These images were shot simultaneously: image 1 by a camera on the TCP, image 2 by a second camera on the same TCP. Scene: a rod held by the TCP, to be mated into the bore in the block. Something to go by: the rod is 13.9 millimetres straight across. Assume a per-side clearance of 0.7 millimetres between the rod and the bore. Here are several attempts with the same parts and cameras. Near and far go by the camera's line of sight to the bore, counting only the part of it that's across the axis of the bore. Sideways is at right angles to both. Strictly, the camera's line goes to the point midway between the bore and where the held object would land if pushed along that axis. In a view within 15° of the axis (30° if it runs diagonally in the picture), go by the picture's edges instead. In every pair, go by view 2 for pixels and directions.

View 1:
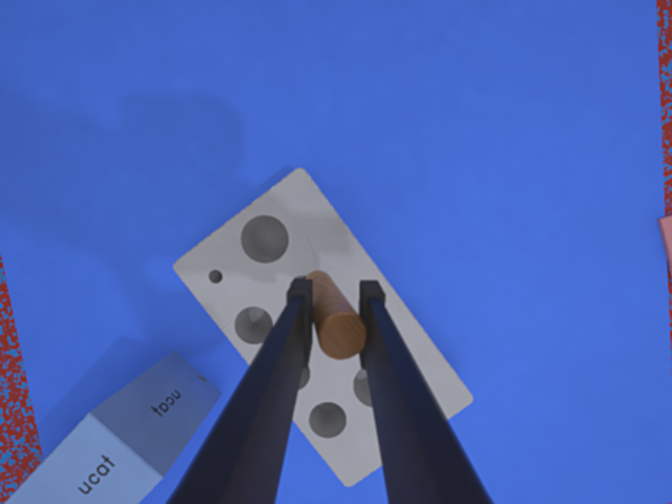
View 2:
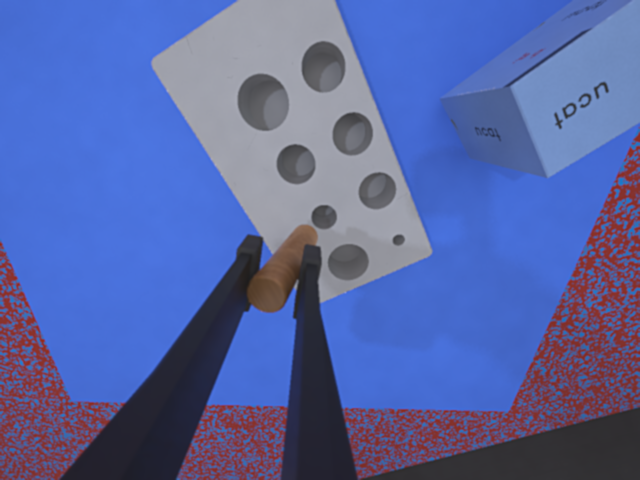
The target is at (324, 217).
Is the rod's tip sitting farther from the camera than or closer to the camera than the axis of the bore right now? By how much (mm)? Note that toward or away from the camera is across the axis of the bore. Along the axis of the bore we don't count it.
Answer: 4.8 mm farther
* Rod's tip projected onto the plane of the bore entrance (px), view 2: (306, 224)

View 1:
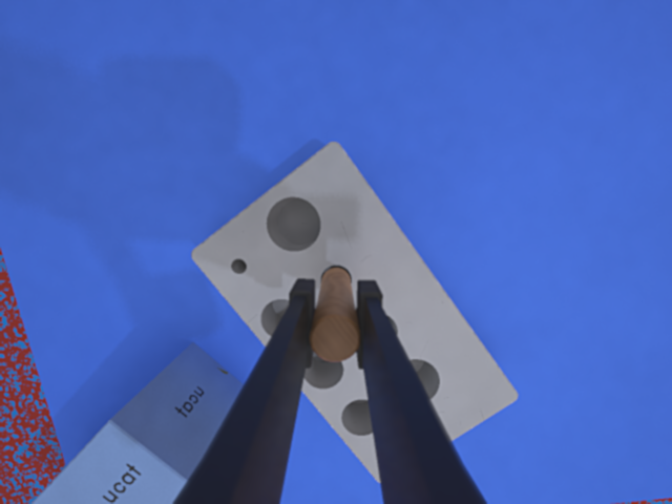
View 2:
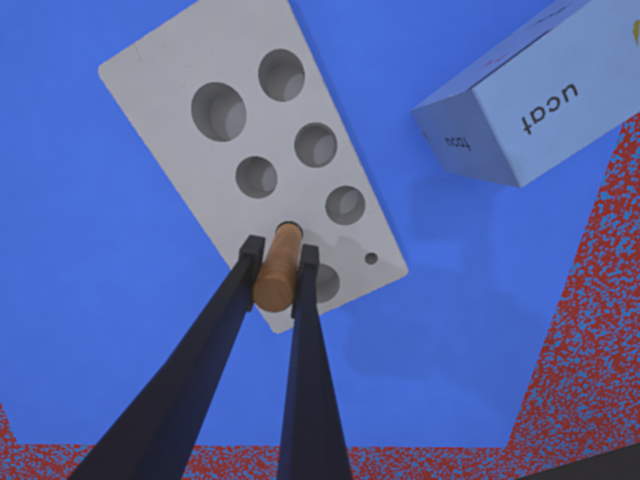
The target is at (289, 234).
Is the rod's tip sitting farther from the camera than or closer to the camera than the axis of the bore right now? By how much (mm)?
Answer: 0.0 mm
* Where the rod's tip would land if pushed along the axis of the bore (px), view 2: (289, 234)

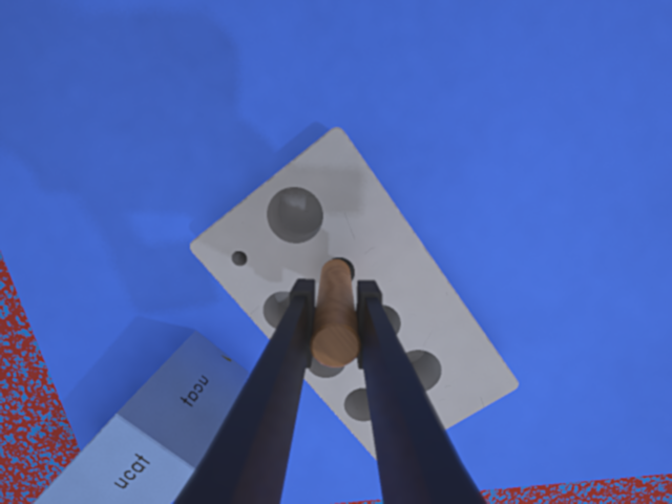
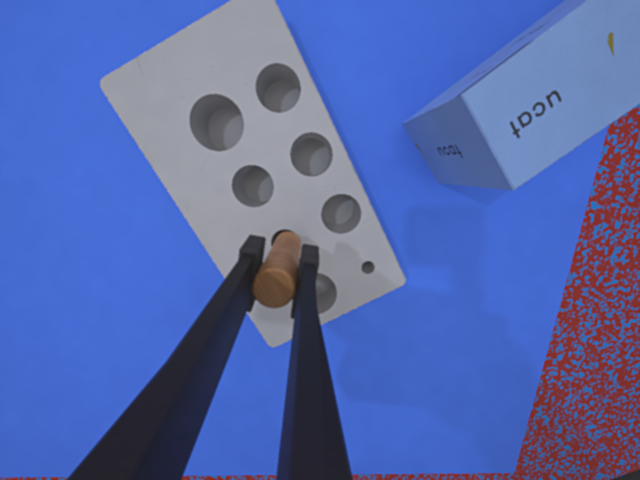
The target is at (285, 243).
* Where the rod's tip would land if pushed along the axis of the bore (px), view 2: (288, 243)

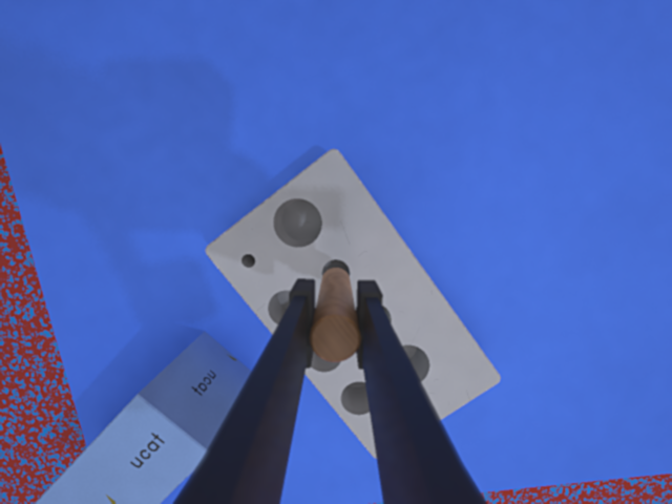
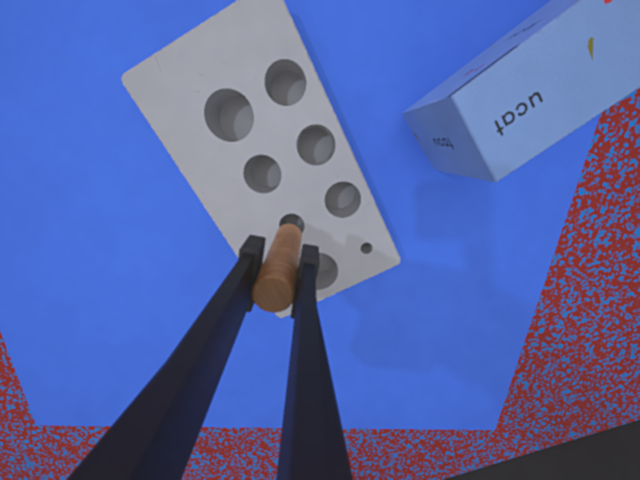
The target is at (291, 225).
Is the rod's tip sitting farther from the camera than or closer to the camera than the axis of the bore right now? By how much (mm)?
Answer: 0.2 mm farther
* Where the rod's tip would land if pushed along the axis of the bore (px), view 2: (291, 226)

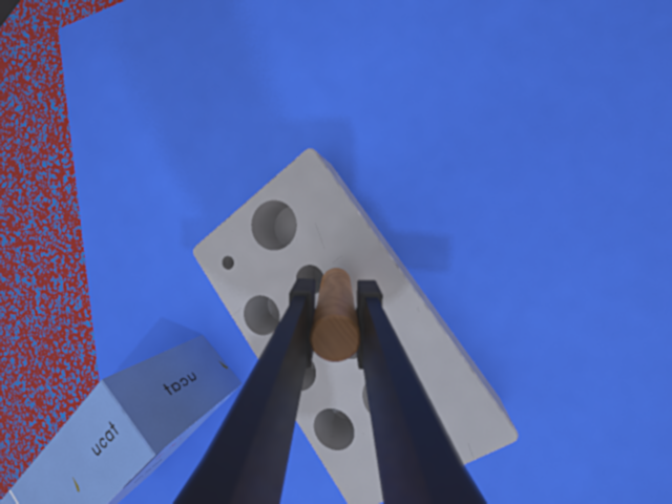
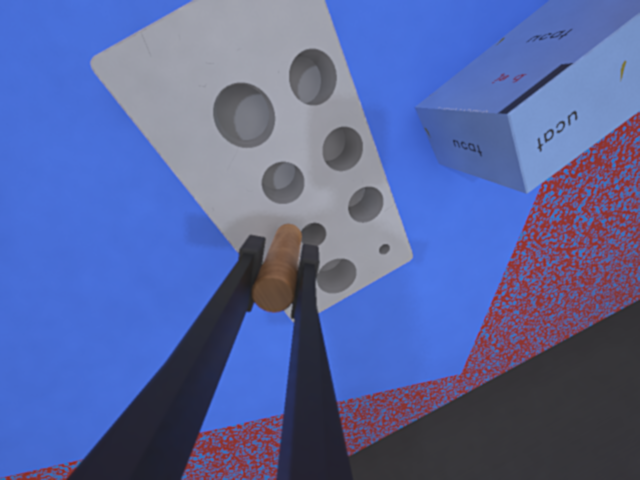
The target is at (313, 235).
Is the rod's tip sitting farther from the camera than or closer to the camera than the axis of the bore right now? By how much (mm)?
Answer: 7.3 mm closer
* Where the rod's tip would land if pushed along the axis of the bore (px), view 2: (288, 234)
